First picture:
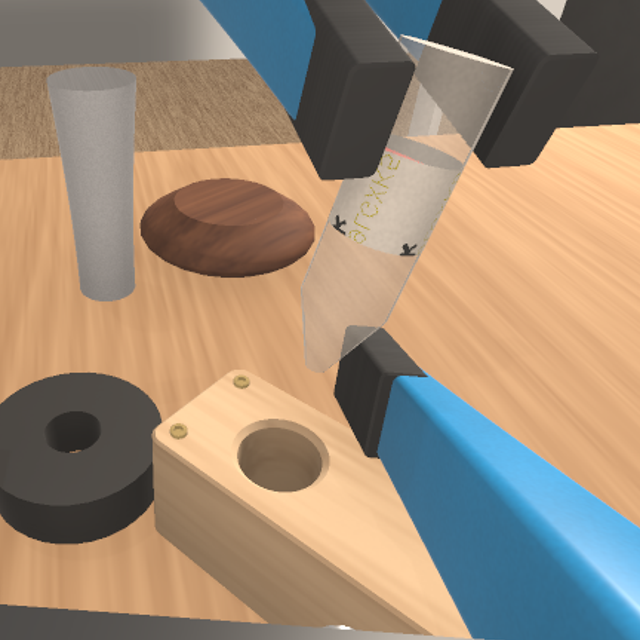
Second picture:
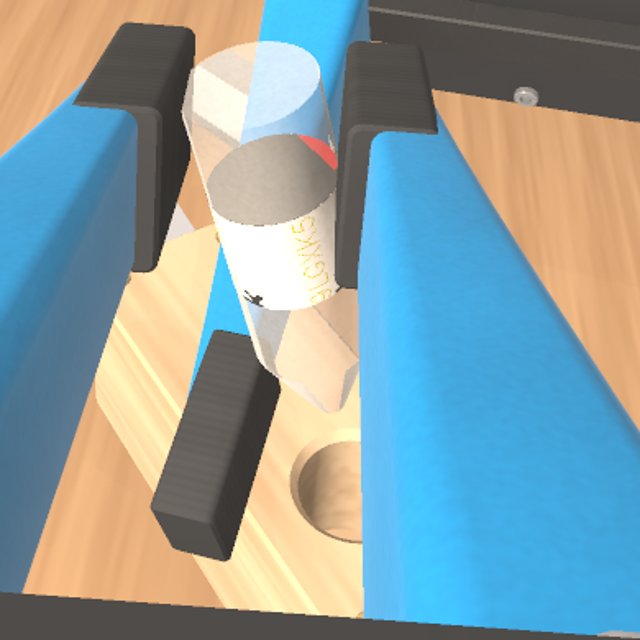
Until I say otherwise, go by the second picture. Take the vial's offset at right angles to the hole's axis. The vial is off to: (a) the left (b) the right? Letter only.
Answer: a
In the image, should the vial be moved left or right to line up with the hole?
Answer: Right
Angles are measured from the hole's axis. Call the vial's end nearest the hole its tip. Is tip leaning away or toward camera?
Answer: away
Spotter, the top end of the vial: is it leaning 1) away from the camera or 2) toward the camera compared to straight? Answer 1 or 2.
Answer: 2
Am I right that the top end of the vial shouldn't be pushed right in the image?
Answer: No
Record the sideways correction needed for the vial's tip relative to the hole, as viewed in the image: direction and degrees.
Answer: Left, 13.6°
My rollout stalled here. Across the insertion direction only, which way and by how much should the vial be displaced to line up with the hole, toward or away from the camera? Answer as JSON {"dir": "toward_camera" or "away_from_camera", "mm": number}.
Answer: {"dir": "away_from_camera", "mm": 2.7}
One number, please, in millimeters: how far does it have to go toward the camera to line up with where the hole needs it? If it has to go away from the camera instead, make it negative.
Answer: -2.7 mm
